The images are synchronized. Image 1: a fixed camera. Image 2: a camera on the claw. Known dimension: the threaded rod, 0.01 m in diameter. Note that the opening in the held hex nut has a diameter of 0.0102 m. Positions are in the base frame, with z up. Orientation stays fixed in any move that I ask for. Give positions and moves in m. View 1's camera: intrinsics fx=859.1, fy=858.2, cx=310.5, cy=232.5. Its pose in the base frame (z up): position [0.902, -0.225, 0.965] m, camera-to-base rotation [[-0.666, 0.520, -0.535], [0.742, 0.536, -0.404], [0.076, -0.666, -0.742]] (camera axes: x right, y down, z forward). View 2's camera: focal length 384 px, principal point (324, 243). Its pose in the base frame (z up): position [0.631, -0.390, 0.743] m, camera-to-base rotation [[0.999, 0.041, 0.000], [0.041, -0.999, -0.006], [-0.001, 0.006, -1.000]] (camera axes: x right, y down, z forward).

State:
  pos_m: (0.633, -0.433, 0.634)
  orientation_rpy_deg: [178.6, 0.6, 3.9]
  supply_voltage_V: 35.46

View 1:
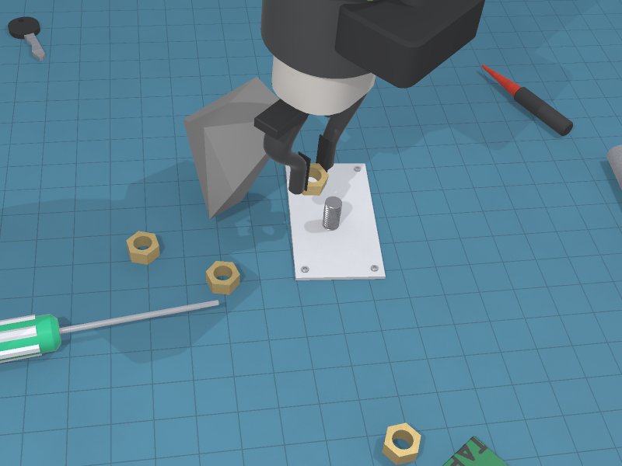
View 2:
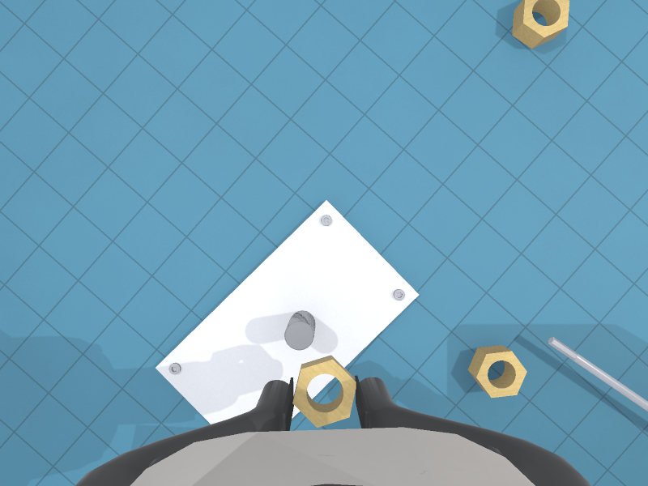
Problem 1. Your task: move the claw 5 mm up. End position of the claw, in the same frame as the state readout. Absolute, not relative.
(0.633, -0.433, 0.639)
